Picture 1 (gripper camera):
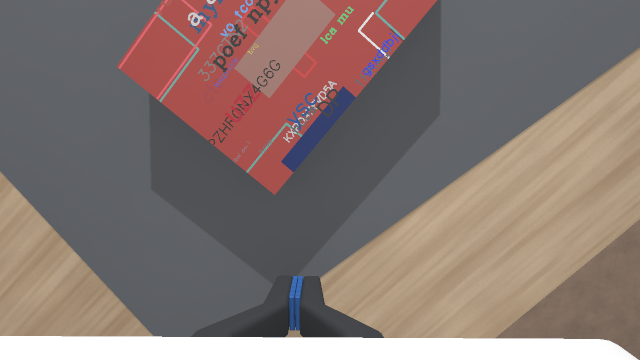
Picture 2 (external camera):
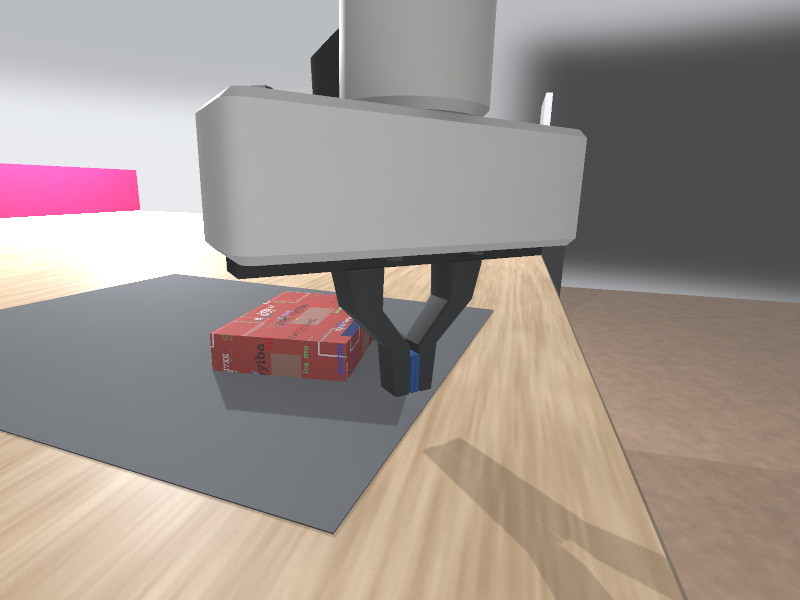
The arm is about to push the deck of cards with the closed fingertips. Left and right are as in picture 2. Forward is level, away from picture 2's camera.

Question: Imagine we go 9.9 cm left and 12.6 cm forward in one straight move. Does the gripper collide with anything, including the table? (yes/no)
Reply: yes
